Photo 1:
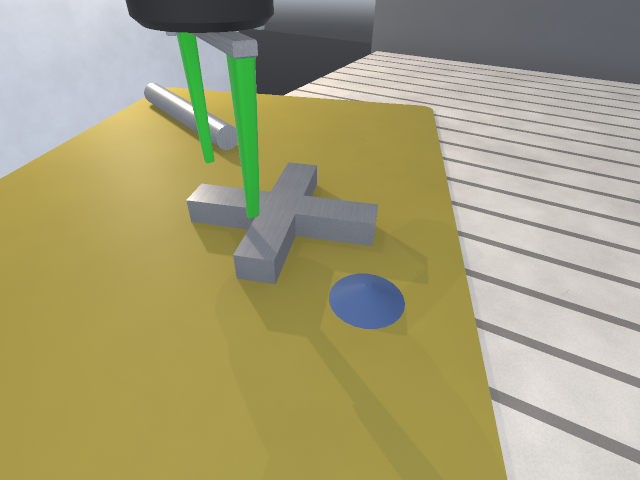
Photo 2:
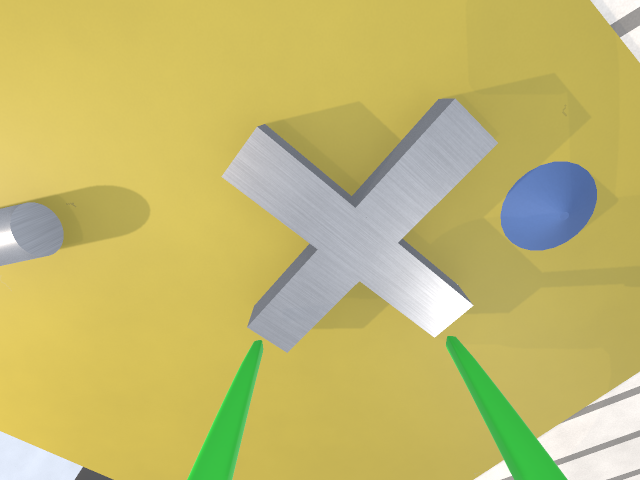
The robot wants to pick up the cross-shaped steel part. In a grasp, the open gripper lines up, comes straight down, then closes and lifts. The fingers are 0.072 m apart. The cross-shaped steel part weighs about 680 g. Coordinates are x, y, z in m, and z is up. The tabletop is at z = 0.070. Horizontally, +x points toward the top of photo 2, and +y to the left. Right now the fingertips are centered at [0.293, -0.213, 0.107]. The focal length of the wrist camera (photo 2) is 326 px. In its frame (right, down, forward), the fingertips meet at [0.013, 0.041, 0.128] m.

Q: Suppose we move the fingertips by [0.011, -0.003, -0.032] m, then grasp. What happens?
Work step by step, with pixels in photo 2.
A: Open fingertips: [278, 281] and [432, 277]
Their height above the table: 0.005 m
Way in: a finger hits the cross-shaped steel part at [441, 296].
Answer: A finger hits the cross-shaped steel part on the way in.
